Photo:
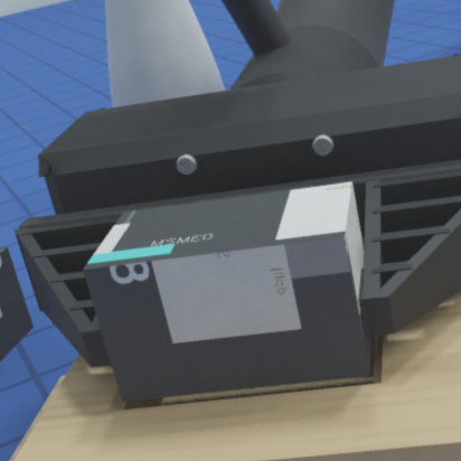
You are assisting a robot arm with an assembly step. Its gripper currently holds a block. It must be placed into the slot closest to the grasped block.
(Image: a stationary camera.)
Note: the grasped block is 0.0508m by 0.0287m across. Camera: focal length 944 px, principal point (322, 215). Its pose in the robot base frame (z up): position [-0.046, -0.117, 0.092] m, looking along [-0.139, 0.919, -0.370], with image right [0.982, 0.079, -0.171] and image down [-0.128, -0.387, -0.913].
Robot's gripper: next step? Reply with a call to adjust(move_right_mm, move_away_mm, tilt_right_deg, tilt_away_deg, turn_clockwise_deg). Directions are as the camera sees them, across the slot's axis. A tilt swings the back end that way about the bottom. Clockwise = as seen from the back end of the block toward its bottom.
adjust(-0.1, -0.3, 0, 0, 0)
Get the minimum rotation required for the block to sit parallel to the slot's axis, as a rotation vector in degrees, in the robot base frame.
[0, 0, 0]
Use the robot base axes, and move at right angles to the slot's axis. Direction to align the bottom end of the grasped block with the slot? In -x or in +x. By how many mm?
0.0 mm
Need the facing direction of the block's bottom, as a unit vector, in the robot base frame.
[0.00, 0.00, -1.00]
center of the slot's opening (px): (253, 353)
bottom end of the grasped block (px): (253, 351)
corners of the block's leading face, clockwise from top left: (156, 331), (373, 306), (369, 376), (122, 401)
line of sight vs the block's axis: 61°
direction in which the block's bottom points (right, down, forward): [0.17, 0.91, 0.37]
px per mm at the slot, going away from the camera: 2.3
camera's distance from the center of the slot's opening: 20.4 cm
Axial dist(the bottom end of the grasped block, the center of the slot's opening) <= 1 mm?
yes
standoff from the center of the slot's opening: 0.2 mm
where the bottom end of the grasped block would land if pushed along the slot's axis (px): (254, 352)
